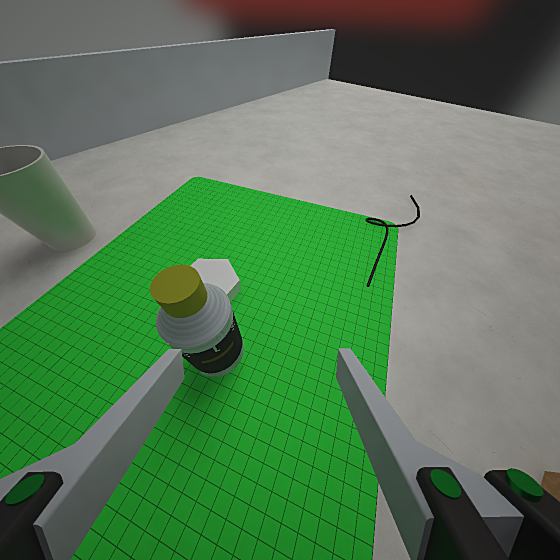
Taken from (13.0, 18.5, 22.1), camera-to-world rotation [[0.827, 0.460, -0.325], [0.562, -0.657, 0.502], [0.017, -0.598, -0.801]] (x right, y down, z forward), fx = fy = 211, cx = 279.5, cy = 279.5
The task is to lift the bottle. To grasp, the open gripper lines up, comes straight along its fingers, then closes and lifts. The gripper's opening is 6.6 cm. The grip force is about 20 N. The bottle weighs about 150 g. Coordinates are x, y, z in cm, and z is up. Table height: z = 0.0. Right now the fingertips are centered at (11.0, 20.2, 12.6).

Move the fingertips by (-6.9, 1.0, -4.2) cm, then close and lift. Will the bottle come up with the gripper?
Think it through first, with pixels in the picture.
Open fingertips: (149, 311) and (241, 311)
Their height above the table: 8.4 cm
Way in: clear.
The fingers overlap it by 2.3 cm from their tips.
Width at the pads: 5.1 cm
Once gripped, the pads press on it about 5° from head-on.
Weight: about 150 g
Center of mass: (206, 330)
The pads can hold that.
Answer: Yes.

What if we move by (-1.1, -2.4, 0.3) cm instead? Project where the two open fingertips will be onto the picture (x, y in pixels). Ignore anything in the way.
(110, 399) and (286, 398)

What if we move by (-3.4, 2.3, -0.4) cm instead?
(177, 292) and (297, 293)

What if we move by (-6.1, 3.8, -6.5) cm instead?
(195, 305) and (273, 305)

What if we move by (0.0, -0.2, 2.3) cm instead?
(153, 349) and (350, 349)

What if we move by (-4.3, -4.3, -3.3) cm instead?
(83, 404) and (212, 403)

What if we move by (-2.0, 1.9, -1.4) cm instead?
(194, 320) and (313, 320)

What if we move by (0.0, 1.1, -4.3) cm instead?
(221, 368) and (327, 368)

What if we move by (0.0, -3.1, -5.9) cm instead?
(176, 438) and (290, 437)
